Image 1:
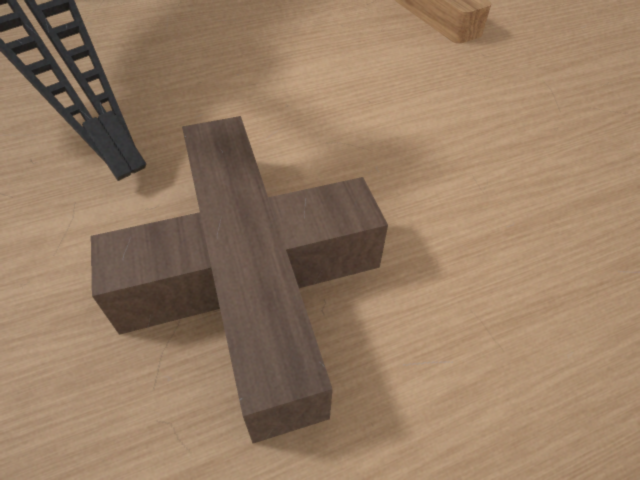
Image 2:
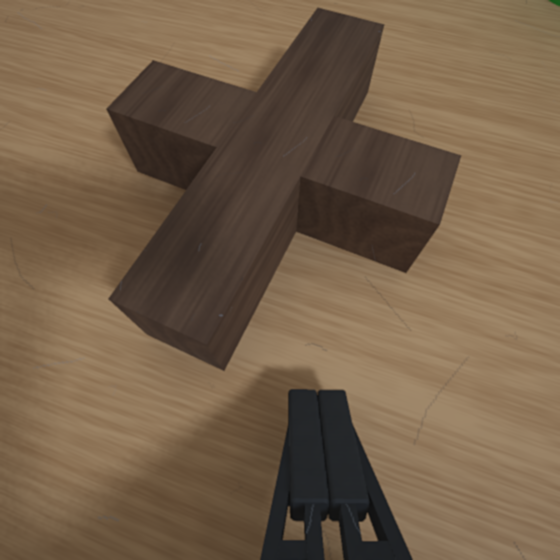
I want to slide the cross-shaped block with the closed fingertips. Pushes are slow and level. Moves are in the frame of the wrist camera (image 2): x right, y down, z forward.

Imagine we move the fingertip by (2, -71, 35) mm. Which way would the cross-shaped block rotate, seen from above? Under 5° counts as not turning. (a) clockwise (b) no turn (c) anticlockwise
c

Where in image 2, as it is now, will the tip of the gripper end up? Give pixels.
(313, 175)

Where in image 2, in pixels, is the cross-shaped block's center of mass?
(277, 164)
